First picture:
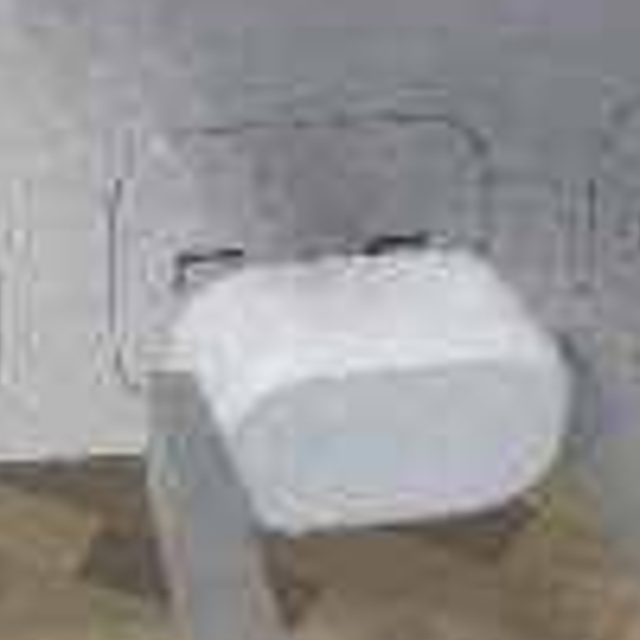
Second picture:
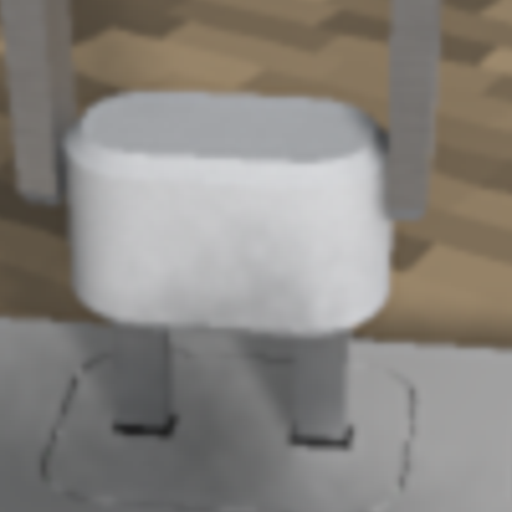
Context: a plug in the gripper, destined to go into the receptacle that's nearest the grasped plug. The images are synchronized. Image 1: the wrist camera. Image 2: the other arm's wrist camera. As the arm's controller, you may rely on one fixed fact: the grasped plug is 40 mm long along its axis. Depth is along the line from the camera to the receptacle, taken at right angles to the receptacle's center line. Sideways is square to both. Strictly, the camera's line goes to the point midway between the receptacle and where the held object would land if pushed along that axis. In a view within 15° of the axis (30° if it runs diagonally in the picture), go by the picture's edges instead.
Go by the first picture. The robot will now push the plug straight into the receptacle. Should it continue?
Yes. It's lined up and straight, so push it straight in.
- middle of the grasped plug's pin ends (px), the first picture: (303, 266)
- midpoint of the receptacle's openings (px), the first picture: (303, 265)
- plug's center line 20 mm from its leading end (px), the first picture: (345, 346)
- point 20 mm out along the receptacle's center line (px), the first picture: (344, 345)
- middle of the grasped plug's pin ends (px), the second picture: (232, 426)
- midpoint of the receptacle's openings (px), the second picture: (232, 429)
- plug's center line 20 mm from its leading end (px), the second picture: (230, 284)
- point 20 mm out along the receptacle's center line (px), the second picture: (230, 287)
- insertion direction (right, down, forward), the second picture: [0.01, 0.81, 0.58]
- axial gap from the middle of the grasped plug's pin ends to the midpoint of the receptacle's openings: 0.5 mm
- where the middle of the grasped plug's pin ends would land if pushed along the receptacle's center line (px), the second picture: (232, 429)
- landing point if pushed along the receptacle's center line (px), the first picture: (302, 265)
